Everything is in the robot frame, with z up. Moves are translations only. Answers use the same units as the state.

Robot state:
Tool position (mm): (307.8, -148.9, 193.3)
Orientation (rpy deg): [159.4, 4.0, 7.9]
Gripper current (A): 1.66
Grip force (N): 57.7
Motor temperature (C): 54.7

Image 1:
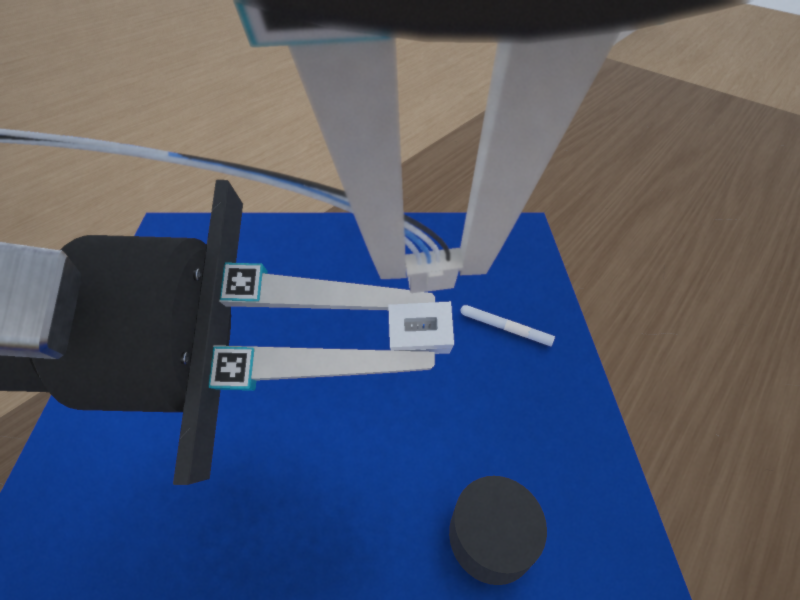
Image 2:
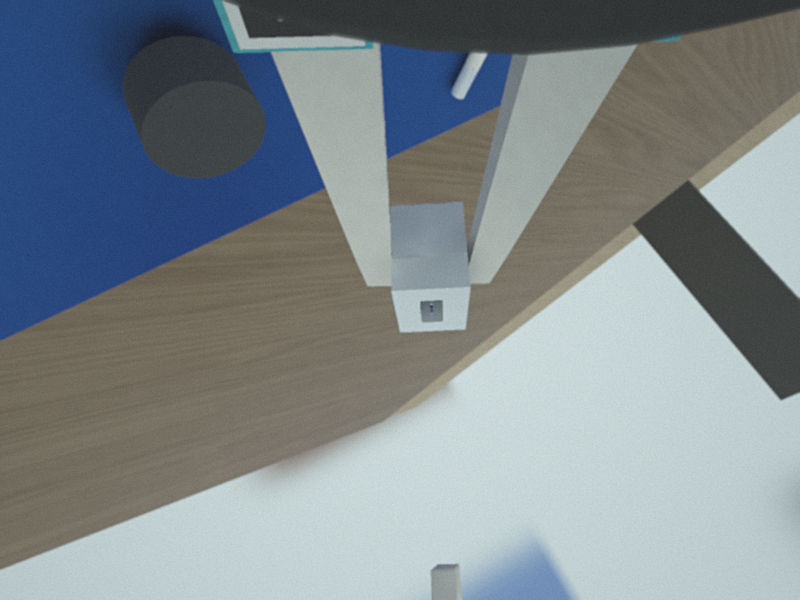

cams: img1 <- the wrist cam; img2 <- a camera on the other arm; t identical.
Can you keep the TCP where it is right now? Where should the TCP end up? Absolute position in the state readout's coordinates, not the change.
(307.8, -148.9, 193.3)
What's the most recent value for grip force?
57.7 N
